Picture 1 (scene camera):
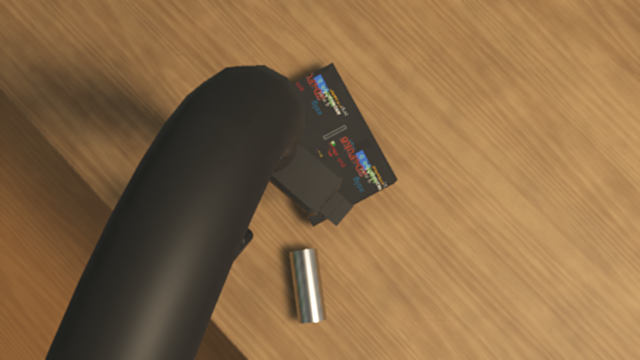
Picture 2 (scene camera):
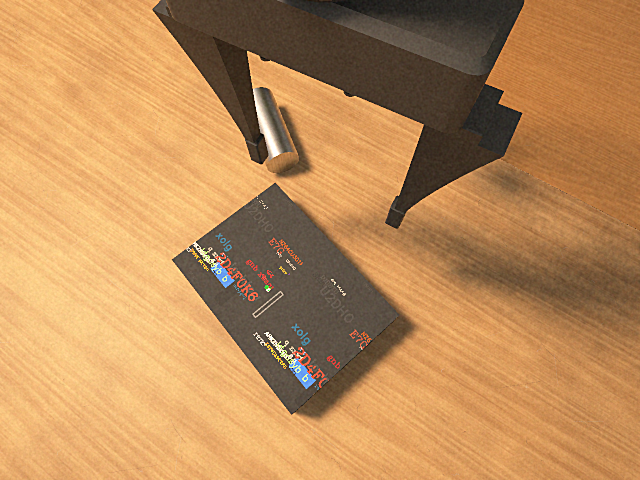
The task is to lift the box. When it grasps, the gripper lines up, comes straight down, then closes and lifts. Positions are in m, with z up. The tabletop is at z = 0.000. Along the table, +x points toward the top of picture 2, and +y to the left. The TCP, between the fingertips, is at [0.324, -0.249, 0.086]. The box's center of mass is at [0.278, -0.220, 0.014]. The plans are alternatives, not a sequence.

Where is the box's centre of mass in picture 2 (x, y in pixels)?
[284, 291]

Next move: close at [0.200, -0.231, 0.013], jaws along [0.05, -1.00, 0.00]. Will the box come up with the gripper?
No.

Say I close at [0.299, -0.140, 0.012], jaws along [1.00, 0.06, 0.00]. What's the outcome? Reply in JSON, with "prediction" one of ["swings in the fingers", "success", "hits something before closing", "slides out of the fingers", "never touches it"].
{"prediction": "slides out of the fingers"}
